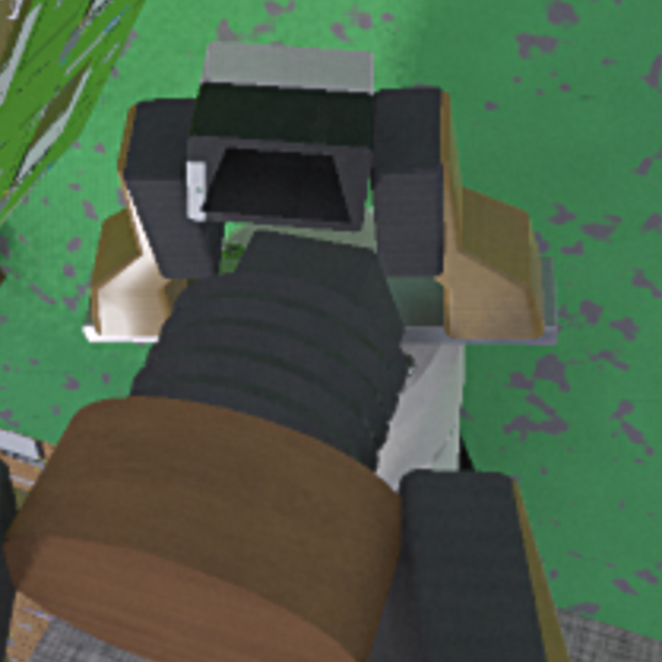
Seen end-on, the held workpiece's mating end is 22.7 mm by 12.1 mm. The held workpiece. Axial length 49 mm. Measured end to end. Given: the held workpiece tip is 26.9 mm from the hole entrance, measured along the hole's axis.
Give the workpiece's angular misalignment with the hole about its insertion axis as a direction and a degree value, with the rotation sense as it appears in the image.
anticlockwise 6 deg

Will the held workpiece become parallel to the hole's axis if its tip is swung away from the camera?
Yes

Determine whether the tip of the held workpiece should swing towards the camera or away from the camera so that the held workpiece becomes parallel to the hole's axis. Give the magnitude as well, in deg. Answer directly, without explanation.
3° away

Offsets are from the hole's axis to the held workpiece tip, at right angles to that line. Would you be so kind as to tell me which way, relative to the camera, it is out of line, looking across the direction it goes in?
Toward the camera

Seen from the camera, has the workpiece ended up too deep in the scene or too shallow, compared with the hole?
Too shallow

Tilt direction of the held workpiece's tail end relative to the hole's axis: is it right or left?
Left
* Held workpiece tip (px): (317, 273)
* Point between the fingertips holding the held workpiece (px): (203, 508)
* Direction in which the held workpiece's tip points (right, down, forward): [0.36, -0.69, 0.63]
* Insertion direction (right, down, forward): [0.13, -0.70, 0.70]
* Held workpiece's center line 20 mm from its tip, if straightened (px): (309, 396)
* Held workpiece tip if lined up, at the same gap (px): (262, 315)
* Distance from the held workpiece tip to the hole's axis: 11 mm
